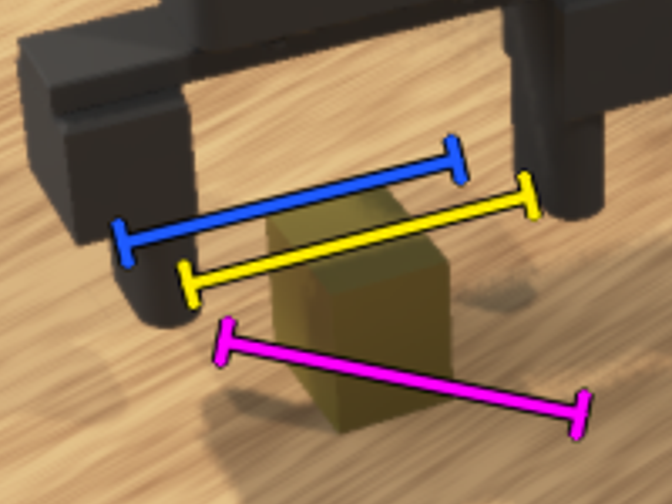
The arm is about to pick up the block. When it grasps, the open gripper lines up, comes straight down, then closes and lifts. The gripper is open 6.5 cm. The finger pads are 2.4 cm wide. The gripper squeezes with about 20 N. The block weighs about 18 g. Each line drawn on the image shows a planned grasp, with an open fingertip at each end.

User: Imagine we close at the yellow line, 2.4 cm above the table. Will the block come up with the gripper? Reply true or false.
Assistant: true
